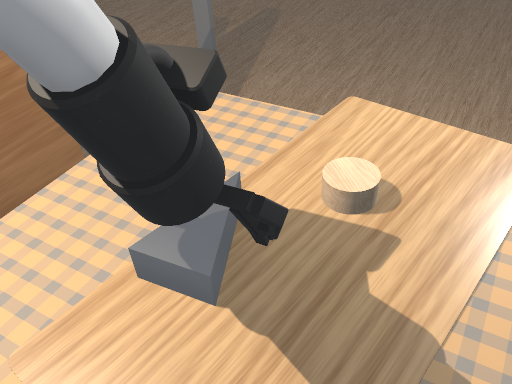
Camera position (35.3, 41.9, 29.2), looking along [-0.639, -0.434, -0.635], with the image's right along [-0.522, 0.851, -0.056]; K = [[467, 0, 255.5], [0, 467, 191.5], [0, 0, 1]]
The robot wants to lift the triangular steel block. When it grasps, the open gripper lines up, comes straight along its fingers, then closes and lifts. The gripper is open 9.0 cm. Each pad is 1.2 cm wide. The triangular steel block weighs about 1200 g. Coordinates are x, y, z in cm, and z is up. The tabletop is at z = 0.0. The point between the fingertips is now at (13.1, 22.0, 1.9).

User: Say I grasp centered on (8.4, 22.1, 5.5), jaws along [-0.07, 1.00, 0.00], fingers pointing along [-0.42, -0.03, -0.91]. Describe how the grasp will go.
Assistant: The fingers miss it, and close on air.
